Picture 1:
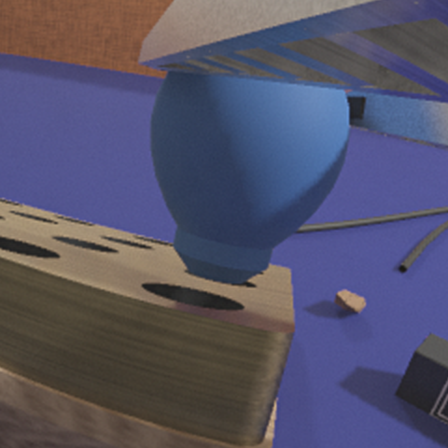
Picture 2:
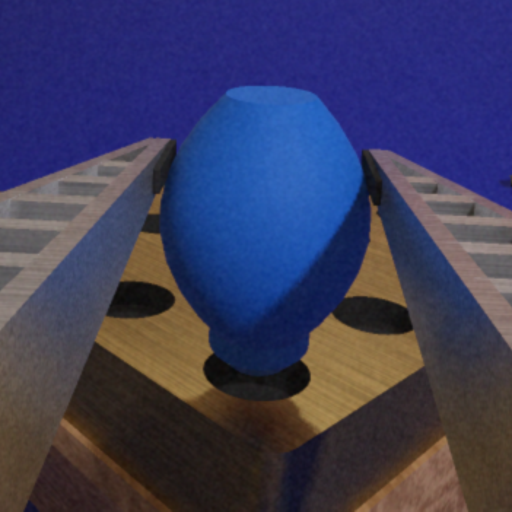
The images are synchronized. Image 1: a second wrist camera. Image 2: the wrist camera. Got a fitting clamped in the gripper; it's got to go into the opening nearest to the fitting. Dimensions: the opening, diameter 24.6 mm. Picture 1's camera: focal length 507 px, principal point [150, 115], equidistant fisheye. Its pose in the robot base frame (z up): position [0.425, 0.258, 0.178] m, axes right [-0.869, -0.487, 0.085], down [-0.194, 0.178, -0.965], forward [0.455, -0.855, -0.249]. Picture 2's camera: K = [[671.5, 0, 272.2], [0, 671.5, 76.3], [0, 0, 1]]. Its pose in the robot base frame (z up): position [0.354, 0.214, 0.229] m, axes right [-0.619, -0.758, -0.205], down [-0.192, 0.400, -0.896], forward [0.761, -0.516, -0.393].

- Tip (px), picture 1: [215, 274]
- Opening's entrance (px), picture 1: [193, 296]
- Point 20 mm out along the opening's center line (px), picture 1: [211, 212]
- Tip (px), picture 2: [258, 357]
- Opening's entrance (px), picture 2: [257, 370]
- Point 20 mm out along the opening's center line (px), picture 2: [264, 285]
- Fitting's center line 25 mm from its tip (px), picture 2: [263, 249]
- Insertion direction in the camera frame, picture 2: [-0.09, 0.99, 0.08]
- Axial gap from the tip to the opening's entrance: 6.7 mm
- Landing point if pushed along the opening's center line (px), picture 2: [255, 387]
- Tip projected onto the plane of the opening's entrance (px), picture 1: [208, 304]
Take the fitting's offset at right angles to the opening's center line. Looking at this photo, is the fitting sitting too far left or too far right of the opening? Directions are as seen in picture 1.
It's sitting too far right.
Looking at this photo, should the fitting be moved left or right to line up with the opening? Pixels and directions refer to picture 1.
It should be moved left.
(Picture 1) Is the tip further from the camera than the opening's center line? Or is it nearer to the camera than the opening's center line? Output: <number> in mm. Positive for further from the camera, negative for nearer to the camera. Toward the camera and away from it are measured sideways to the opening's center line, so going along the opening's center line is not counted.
-6.1
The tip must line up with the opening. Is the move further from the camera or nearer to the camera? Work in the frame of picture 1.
Further
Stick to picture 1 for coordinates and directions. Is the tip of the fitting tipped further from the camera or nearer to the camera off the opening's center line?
Further
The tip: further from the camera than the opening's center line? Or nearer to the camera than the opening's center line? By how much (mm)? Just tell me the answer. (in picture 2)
Nearer, 7.2 mm
